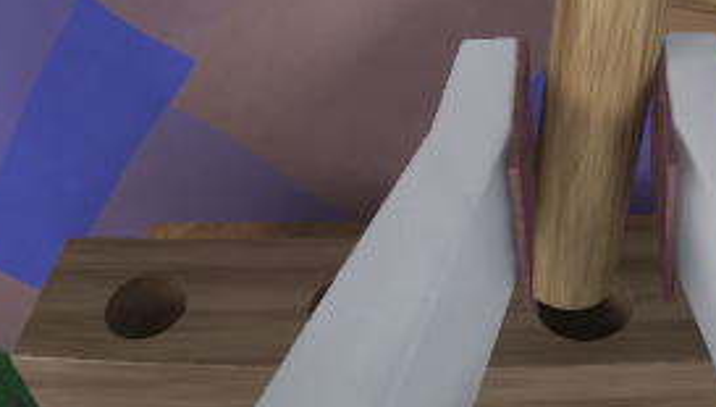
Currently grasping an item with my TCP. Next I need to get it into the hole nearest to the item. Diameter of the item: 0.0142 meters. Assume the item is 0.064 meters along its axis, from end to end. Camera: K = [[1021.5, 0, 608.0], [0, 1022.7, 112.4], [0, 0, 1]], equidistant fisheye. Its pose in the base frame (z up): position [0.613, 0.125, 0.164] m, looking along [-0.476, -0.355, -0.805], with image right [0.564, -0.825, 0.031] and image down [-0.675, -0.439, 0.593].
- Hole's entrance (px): (585, 304)
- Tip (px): (567, 275)
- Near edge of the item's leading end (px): (568, 309)
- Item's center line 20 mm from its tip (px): (583, 175)
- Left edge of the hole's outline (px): (536, 306)
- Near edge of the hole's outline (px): (587, 341)
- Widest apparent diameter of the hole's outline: 98 px
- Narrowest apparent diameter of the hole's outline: 71 px
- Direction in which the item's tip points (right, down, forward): [-0.14, 0.80, 0.58]
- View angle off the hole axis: 43°
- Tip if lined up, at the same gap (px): (584, 265)
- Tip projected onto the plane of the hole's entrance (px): (569, 313)
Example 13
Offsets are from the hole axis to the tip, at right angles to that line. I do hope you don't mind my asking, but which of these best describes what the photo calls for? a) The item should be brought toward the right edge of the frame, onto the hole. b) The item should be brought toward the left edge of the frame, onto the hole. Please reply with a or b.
a
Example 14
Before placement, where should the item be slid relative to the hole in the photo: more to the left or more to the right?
It should be slid more to the right.
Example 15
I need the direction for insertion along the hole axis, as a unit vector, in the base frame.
[-0.82, -0.58, 0.00]
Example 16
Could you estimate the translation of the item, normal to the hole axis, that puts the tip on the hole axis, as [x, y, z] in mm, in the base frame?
[1.5, -2.1, -1.9]
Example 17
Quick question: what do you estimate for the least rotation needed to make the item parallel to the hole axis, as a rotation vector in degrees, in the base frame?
[0, 0, 9]
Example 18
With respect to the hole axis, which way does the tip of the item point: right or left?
Left
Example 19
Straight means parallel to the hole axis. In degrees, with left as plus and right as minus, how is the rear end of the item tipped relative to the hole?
-9°
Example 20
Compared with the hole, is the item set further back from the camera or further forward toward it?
Further forward
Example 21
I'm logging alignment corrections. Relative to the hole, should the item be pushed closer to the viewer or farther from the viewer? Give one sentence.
It should be pushed farther from the viewer.
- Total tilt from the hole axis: 9°
